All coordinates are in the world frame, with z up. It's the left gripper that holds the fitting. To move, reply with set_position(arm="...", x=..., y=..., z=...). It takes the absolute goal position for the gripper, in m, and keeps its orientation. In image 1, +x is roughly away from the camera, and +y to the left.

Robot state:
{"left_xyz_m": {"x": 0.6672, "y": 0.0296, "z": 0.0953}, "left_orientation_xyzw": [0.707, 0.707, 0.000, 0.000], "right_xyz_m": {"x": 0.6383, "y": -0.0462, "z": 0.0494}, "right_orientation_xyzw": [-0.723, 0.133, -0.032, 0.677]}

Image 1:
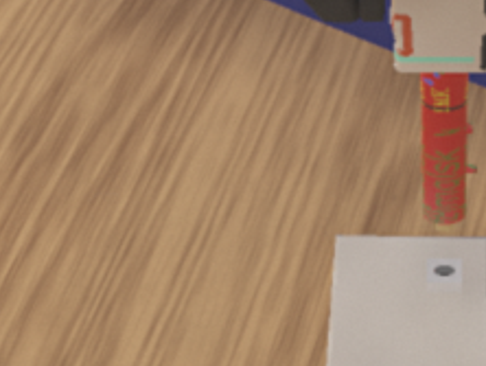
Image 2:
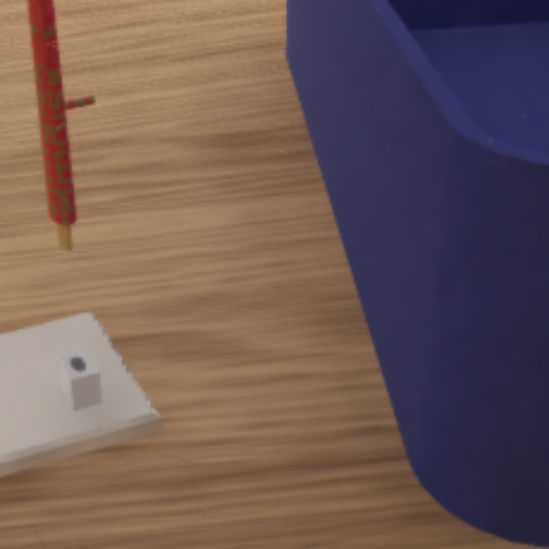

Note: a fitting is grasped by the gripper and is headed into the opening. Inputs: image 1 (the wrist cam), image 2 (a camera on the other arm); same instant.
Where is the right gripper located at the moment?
{"x": 0.6383, "y": -0.0462, "z": 0.0494}

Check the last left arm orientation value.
[0.707, 0.707, 0.000, 0.000]

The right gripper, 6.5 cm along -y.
set_position(arm="right", x=0.6383, y=-0.1112, z=0.0494)

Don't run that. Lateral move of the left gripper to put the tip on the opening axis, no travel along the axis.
set_position(arm="left", x=0.6672, y=0.0296, z=0.0953)
